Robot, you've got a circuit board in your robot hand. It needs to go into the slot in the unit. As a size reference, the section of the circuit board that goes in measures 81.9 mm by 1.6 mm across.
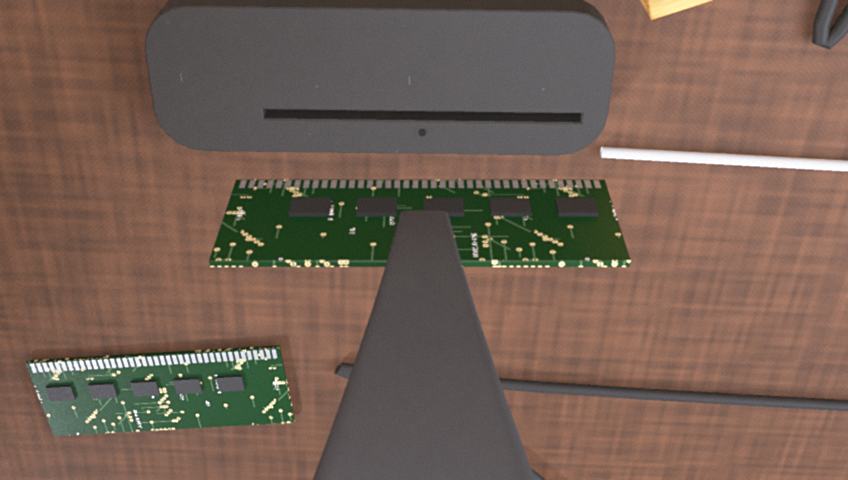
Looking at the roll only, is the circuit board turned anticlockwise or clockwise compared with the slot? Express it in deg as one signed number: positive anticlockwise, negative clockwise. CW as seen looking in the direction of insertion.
1
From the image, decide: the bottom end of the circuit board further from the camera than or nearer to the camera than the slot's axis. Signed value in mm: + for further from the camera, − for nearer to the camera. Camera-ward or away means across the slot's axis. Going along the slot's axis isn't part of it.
-3.6
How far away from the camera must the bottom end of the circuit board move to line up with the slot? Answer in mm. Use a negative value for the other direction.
3.6
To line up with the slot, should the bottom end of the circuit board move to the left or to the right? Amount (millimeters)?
0.4 mm right
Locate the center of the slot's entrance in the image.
[422, 116]
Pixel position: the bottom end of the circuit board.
[420, 182]
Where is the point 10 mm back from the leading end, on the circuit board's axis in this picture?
[420, 205]
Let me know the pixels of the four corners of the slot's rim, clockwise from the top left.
[266, 109], [578, 113], [577, 123], [267, 119]
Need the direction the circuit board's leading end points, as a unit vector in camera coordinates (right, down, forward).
[0.00, -0.54, 0.84]
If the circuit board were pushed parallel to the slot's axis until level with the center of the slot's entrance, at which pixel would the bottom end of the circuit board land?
[420, 103]
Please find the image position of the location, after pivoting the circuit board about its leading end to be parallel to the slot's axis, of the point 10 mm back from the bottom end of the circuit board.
[420, 205]
